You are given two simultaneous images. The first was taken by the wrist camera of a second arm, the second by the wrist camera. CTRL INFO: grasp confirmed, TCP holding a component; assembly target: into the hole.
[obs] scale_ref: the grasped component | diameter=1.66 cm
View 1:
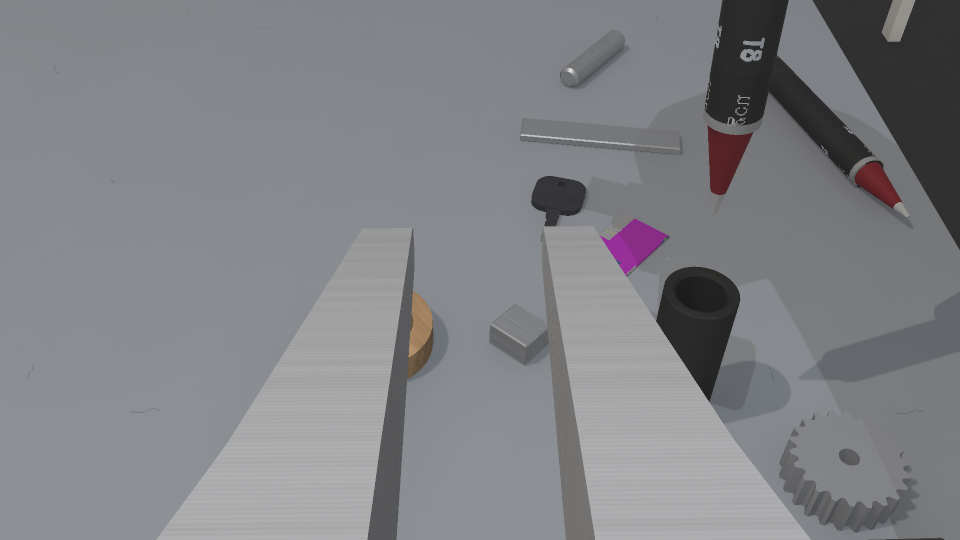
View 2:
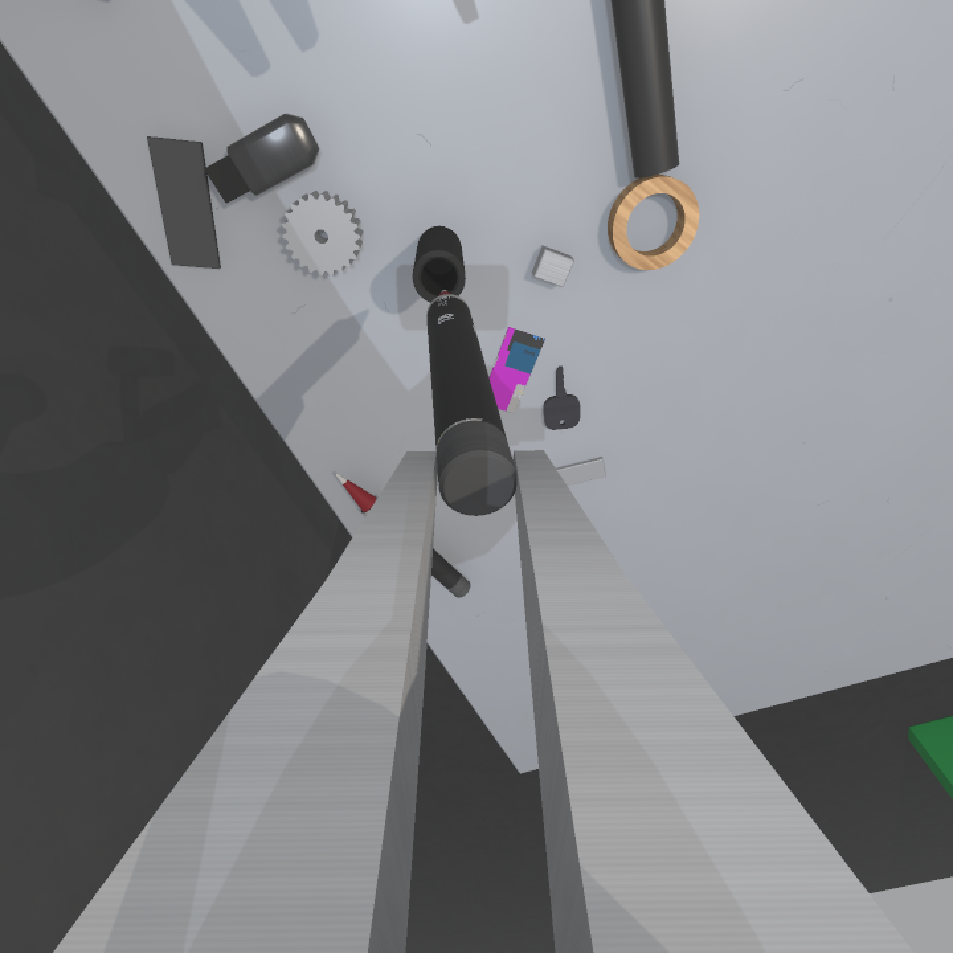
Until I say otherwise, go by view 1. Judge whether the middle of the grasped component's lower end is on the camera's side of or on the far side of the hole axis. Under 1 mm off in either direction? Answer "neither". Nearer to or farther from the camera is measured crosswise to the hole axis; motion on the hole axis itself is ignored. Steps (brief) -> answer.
View 1: leading end at (714, 211), hole at (702, 291)
View 2: leading end at (444, 291), hole at (439, 278)
Let g be the gap along the axis, d the offset away from view 1's camera, and s the offset to the right in view 1
s ≈ -2.6 mm
In view 1 it looks 25.0 mm out along the axis: 0.74 g + 0.67 d = 25.0
In view 2 it looks 5.3 mm out along the axis: 0.25 g + 0.97 d + 0.09 s = 5.3
Solving: g = 37.3 mm, d = -3.9 mm
Final answer: Camera's side
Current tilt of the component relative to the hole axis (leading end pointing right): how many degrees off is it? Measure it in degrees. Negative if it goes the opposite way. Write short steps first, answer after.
Leading end at (714, 211)
50 mm back along its center line: (741, 70)
If it were straight, that would be at (750, 71)
The difference has a component of 8.5 px left
At about 3.72 px/mm, that's 8.5 / 3.72 = 2.3 mm
Its back end leans asin(2.3 / 50) = 3° that way, so its leading end points right
Final answer: 3
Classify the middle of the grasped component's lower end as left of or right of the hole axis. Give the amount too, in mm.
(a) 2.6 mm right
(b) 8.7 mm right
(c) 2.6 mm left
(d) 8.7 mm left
c
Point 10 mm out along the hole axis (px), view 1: (707, 270)
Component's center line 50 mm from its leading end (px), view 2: (451, 330)
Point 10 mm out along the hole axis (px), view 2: (438, 283)
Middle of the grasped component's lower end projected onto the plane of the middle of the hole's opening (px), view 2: (443, 269)
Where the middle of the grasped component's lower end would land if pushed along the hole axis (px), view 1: (692, 297)
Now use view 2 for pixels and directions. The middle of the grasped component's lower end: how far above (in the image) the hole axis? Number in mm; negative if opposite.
3.9
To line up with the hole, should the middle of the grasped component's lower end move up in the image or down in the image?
Down
